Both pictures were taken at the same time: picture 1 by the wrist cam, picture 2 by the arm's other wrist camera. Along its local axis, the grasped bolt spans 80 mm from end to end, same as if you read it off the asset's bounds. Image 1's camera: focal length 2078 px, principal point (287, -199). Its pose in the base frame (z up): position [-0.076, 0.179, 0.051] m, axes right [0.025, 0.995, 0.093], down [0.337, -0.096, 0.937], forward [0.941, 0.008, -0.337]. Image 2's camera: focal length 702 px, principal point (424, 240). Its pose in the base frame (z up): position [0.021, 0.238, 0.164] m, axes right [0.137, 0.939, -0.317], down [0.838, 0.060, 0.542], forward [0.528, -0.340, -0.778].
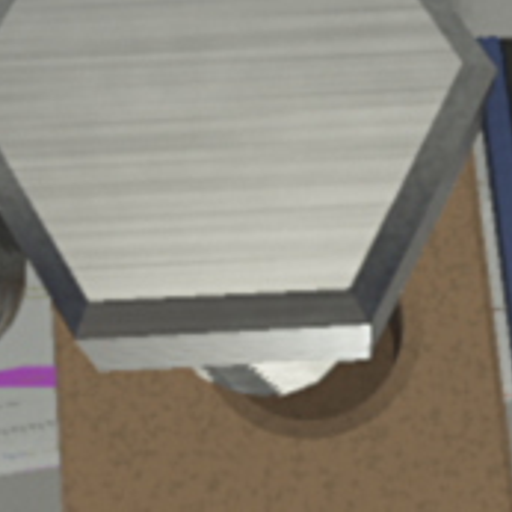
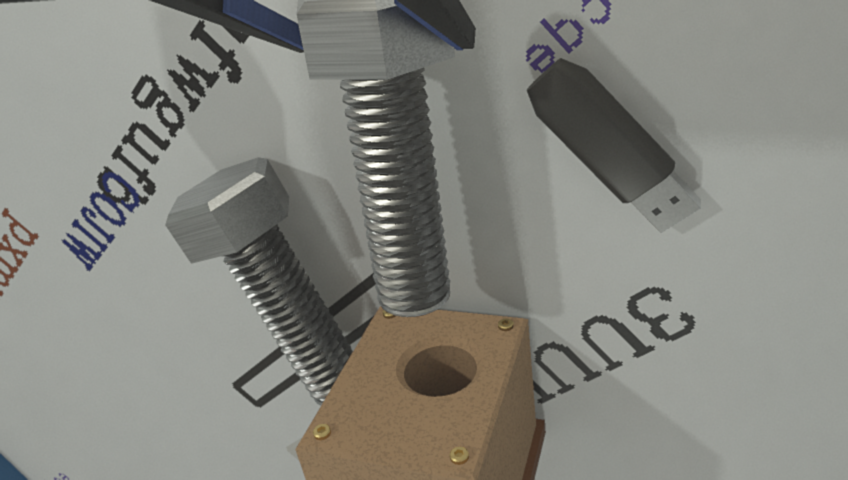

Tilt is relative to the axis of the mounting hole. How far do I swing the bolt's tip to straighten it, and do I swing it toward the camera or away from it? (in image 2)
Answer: 3°, away from the camera

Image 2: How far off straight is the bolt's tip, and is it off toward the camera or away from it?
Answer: 3°, toward the camera

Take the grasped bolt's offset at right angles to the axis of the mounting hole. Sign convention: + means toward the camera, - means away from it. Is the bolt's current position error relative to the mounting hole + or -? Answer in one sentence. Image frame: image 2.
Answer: The error is -.

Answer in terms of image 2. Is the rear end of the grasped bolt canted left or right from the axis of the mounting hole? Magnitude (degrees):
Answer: Right, 1 deg

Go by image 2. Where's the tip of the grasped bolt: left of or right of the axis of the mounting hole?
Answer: Left

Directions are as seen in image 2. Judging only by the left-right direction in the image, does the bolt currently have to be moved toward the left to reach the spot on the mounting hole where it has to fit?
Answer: No
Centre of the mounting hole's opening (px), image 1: (308, 320)
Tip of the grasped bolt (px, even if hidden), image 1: (263, 295)
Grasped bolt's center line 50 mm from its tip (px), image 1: (236, 180)
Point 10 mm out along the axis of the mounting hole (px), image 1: (306, 310)
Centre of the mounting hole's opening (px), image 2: (439, 364)
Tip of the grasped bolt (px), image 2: (414, 297)
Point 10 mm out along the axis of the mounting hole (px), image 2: (434, 337)
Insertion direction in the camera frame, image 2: [0.14, 0.84, 0.53]
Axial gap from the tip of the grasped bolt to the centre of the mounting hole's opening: 23 mm
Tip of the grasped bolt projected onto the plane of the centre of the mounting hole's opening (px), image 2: (426, 361)
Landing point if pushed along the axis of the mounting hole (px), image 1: (271, 319)

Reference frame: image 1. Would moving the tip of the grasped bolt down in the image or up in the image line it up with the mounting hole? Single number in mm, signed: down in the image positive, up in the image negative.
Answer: 0
